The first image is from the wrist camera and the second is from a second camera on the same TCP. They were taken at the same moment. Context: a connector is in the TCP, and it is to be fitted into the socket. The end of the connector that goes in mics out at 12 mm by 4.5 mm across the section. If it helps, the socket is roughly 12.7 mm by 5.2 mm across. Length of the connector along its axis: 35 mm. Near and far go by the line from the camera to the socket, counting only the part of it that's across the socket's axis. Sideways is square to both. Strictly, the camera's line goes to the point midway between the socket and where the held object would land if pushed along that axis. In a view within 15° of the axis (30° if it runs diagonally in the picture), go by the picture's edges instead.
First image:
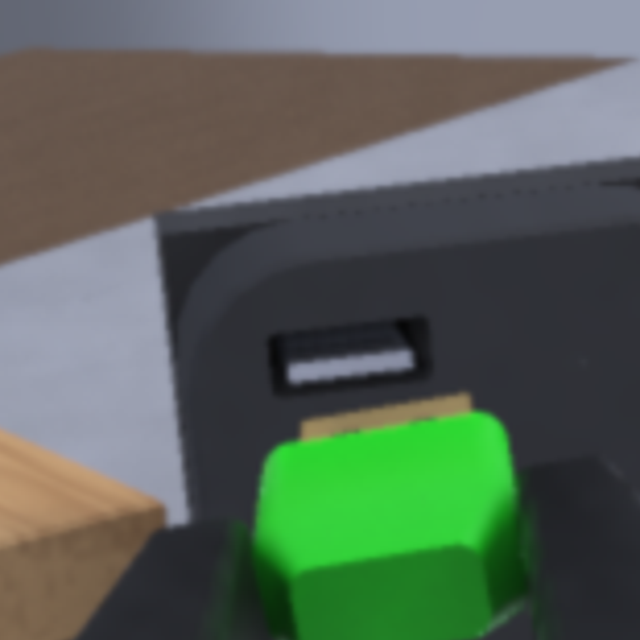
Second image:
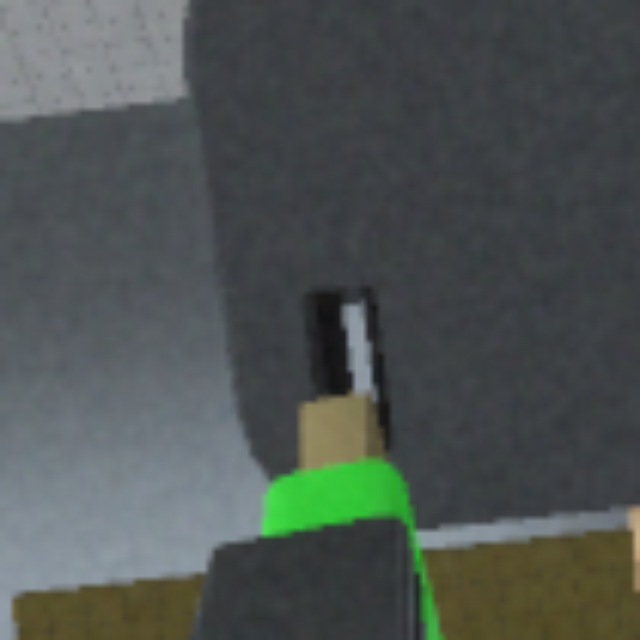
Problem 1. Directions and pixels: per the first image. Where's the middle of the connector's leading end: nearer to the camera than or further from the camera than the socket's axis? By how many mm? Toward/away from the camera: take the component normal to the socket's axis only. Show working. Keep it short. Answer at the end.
The first image: tip at (390, 437), socket at (350, 357)
The second image: tip at (356, 474), socket at (348, 373)
Let g be the gap along the axis, d the offset away from the first image's camera, and s the offset to the right in the first image
s ≈ -0.3 mm
In the first image it looks 6.2 mm out along the axis: 0.27 g + 0.96 d = 6.2
In the second image it looks 6.5 mm out along the axis: 0.34 g - 0.54 d - 0.77 s = 6.5
Solving: g = 19.8 mm, d = 0.9 mm
Answer: Further, 0.9 mm
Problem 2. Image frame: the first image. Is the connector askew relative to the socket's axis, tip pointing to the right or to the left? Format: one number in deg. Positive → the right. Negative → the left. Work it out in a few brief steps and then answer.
Tip at (390, 437)
30 mm back along its center line: (390, 577)
If it were straight, that would be at (463, 567)
The difference has a component of 68.0 px to the left
At about 16.66 px/mm, that's 68.0 / 16.66 = 4.1 mm
Its back end leans asin(4.1 / 30) = 8° that way, so its tip points to the right
Answer: 8
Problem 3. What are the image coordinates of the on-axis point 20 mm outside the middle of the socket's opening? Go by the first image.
(388, 424)
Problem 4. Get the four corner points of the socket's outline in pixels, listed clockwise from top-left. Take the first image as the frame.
(266, 334), (429, 314), (434, 380), (272, 399)
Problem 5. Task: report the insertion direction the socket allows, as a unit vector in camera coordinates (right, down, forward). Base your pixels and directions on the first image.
[-0.12, -0.32, 0.94]
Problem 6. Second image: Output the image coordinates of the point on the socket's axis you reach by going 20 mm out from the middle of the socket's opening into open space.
(340, 479)
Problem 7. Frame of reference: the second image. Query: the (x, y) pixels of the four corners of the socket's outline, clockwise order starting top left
(299, 292), (373, 283), (395, 452), (323, 460)
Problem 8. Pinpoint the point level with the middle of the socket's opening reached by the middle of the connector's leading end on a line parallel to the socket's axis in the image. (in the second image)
(362, 370)
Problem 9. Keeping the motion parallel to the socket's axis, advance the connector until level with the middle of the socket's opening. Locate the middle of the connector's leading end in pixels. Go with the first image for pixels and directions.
(353, 370)
